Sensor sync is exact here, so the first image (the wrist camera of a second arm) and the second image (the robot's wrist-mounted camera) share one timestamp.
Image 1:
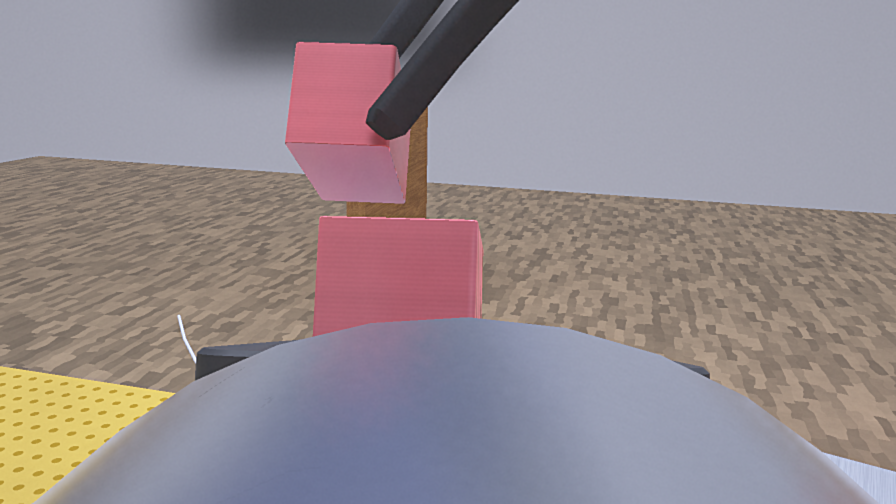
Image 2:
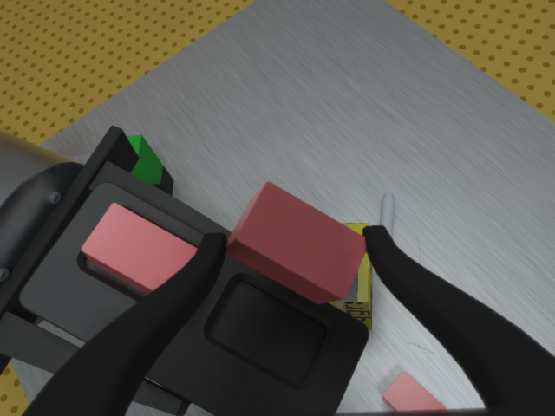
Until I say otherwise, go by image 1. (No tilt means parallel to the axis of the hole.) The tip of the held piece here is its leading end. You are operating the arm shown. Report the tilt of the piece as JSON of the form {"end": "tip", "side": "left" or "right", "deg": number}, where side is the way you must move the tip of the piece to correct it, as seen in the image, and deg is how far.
{"end": "tip", "side": "right", "deg": 2}
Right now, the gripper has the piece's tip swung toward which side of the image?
Left
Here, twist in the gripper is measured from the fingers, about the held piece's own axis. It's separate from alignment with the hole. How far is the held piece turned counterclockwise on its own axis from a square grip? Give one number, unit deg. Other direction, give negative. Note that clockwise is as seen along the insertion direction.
-29
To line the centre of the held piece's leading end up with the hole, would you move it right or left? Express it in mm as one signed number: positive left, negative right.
-20
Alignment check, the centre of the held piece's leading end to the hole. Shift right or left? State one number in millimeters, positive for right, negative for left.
20
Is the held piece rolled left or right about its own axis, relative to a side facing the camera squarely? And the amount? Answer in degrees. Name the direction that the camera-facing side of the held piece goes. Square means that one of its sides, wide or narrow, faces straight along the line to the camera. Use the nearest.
Left, 11 degrees
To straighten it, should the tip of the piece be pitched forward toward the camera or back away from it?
The tip should be pitched back away from the camera.
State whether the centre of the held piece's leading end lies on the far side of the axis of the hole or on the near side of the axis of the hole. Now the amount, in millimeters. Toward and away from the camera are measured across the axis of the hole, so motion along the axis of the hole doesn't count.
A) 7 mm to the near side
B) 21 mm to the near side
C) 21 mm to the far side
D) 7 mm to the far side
A
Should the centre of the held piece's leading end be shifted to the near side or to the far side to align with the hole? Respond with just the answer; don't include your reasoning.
Far side
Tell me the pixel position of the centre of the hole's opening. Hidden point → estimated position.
(439, 338)
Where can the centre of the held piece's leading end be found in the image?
(351, 176)
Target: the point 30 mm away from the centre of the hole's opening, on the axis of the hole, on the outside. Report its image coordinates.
(444, 198)
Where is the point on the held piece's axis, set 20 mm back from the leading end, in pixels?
(359, 86)
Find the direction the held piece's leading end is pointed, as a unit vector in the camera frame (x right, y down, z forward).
[-0.05, 0.97, -0.23]
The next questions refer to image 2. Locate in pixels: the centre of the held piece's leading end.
(284, 251)
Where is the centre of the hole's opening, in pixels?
(269, 330)
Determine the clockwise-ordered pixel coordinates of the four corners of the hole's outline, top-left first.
(238, 275), (331, 327), (302, 387), (205, 333)
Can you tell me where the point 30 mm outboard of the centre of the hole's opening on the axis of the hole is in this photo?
(284, 320)
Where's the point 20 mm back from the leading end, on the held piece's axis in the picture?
(305, 240)
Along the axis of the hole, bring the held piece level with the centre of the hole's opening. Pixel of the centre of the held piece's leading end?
(269, 271)
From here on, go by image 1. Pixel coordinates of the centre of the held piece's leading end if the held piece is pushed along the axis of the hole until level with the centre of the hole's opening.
(343, 336)
